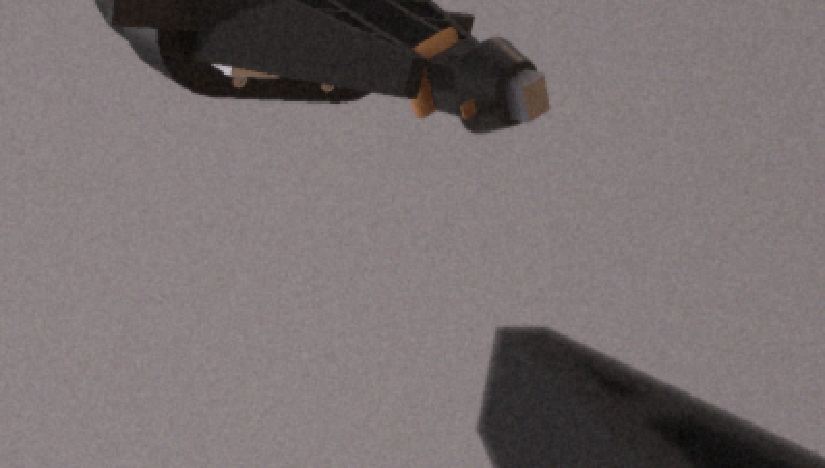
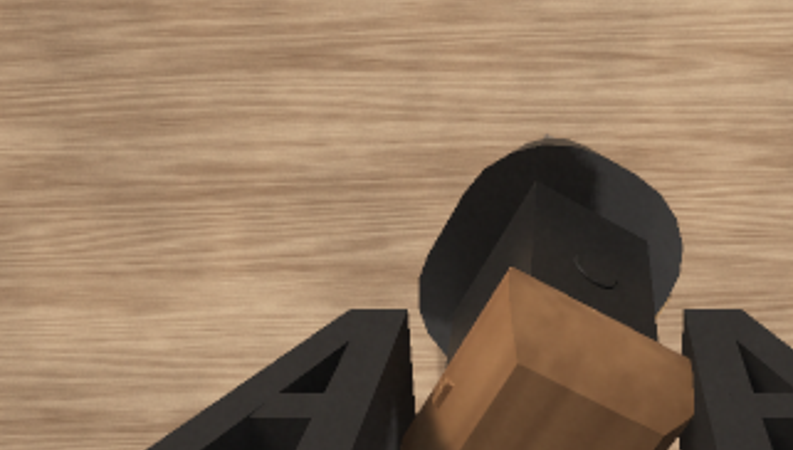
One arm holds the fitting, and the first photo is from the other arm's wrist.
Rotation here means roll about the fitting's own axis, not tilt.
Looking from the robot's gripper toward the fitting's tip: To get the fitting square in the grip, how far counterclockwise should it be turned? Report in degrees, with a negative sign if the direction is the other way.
31
